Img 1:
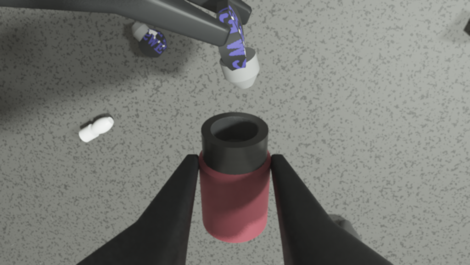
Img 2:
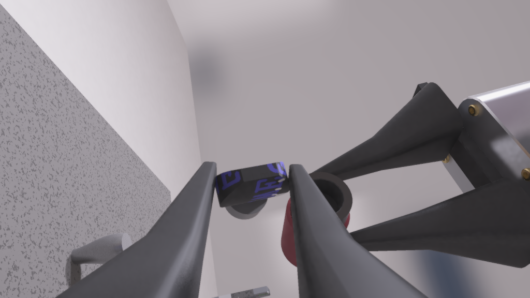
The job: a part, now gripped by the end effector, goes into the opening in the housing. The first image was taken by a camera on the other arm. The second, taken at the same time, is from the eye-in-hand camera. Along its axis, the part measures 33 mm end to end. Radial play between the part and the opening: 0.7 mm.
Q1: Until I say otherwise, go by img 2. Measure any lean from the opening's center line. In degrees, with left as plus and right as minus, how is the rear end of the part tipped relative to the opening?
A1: -13°

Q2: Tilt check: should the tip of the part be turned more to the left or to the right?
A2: right

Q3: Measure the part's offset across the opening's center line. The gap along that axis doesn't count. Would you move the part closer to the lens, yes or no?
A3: No

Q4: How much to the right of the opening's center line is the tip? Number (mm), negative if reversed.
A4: -29.4

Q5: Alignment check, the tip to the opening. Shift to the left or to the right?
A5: Right

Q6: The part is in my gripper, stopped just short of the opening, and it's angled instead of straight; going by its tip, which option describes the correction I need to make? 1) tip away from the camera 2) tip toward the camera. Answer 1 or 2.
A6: 2

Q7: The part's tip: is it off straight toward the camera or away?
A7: Away, by 11°.
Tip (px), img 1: (245, 84)
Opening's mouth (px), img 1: (234, 128)
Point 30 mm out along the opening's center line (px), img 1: (234, 40)
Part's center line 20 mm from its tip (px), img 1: (232, 39)
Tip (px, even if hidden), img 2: (240, 204)
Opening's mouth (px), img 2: (322, 196)
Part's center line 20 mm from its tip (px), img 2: (251, 186)
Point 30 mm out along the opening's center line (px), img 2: (337, 147)
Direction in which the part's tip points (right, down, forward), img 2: [-0.22, 0.41, 0.89]
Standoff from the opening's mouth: 2.0 mm
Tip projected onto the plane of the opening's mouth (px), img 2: (240, 206)
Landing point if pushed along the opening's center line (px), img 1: (245, 88)

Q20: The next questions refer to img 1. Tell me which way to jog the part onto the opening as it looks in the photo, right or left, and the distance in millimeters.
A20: Left, 3.7 millimeters

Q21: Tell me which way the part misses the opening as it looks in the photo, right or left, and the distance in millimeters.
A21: Right, 3.7 millimeters
